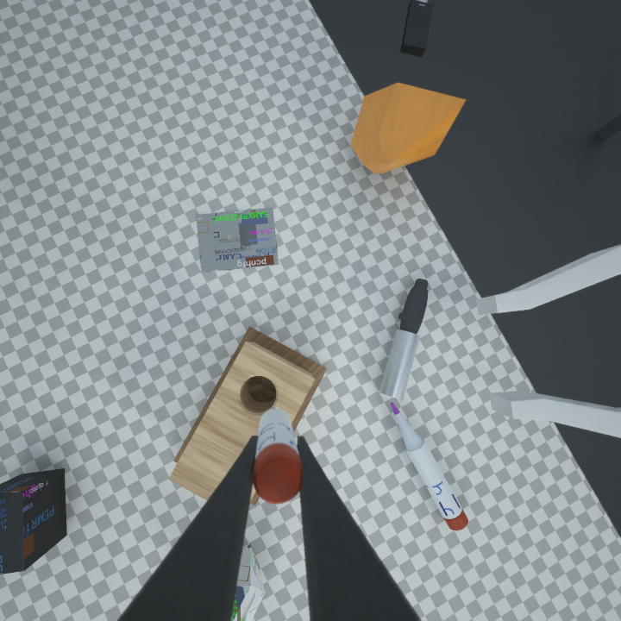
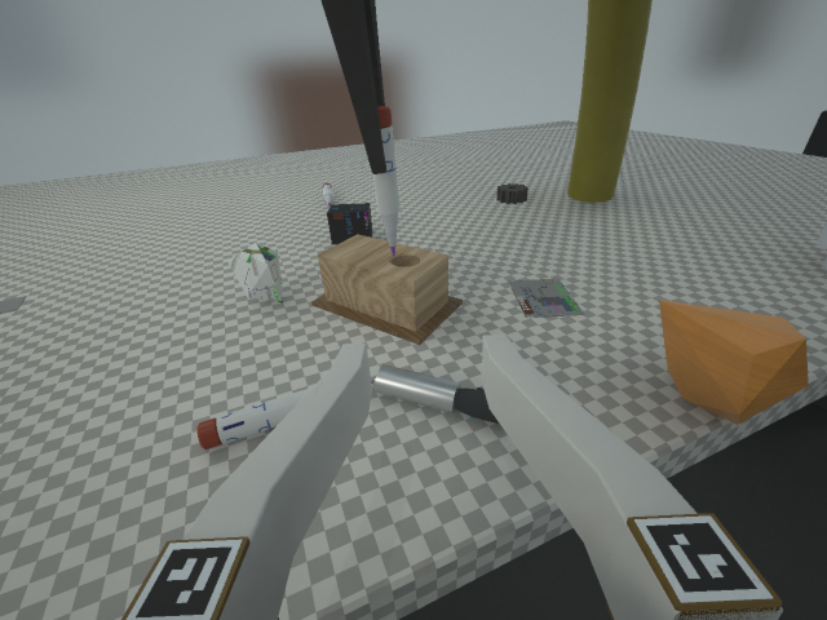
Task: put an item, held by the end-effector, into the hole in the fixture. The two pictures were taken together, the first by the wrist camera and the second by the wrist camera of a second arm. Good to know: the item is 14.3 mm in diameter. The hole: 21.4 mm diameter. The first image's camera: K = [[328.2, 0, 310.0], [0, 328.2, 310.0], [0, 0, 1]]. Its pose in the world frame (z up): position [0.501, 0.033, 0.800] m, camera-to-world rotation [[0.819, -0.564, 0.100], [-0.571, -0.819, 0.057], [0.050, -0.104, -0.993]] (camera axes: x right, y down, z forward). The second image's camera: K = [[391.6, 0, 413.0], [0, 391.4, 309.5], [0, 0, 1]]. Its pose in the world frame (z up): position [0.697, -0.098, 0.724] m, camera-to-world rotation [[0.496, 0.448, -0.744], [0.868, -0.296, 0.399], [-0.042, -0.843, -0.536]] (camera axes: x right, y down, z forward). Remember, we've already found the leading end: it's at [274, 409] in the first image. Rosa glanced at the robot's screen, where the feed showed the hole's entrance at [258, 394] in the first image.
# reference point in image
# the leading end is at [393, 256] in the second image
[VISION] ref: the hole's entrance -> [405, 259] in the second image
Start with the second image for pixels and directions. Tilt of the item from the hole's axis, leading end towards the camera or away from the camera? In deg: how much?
4 deg away
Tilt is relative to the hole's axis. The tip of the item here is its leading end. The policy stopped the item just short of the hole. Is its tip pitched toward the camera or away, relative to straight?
Its tip is pitched away from the camera.
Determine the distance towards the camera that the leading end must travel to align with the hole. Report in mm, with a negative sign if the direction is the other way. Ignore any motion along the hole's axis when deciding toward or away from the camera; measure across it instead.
-9
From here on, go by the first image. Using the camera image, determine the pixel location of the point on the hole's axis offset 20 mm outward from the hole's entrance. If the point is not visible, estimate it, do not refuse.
[253, 400]
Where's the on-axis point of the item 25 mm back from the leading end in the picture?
[274, 419]
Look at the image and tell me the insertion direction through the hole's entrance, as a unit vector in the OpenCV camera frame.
[-0.05, 0.10, 0.99]
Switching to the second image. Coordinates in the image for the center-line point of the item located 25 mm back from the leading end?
[390, 222]
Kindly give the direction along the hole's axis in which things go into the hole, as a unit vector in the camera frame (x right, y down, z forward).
[0.04, 0.84, 0.54]
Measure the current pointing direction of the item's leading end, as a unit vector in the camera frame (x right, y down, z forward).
[0.07, 0.80, 0.59]
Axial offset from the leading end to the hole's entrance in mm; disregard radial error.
7 mm
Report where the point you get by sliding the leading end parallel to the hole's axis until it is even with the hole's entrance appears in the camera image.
[394, 265]
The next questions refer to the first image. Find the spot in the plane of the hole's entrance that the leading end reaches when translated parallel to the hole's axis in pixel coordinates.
[274, 406]
